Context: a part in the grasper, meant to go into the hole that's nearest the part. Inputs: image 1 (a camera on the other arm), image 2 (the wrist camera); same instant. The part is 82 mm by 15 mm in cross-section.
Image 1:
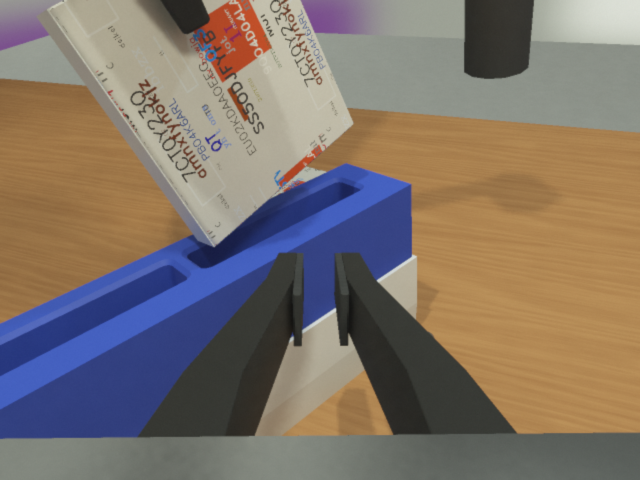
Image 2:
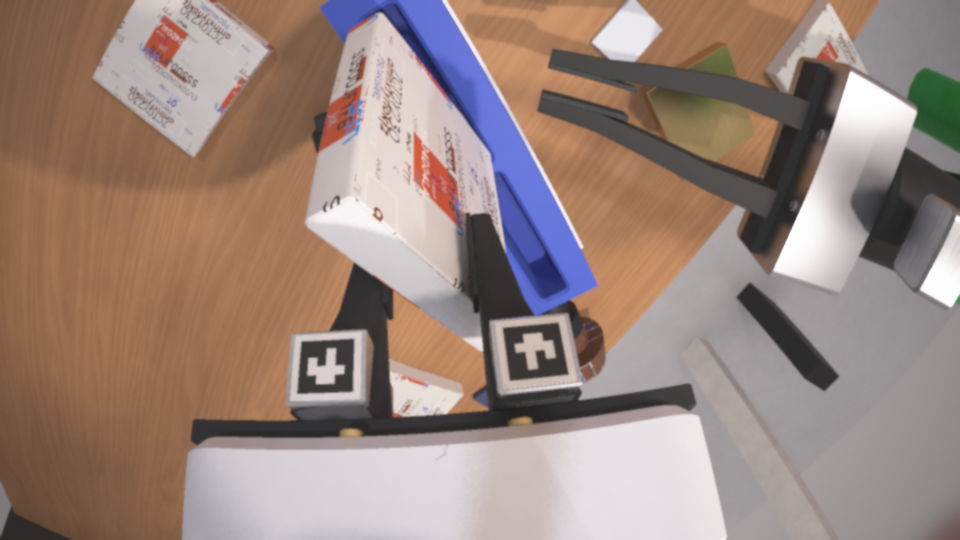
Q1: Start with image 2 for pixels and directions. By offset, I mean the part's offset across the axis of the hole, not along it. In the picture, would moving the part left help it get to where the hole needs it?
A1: No

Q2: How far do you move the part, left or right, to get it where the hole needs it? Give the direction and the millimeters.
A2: 1.3 mm right

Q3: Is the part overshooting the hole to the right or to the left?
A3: left

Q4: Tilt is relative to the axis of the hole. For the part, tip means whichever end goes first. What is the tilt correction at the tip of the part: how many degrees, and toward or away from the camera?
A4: 19° away from the camera

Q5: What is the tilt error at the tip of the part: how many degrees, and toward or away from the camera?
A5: 19° toward the camera

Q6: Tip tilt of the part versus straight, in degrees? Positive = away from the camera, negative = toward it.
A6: -19°

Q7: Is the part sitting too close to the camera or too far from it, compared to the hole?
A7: Too close

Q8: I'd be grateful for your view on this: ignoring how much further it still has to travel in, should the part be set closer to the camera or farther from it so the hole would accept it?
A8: farther

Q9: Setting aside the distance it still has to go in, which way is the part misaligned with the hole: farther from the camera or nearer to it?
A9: Nearer

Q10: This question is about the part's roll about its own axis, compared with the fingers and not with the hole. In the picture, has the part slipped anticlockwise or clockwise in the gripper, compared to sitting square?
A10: anticlockwise
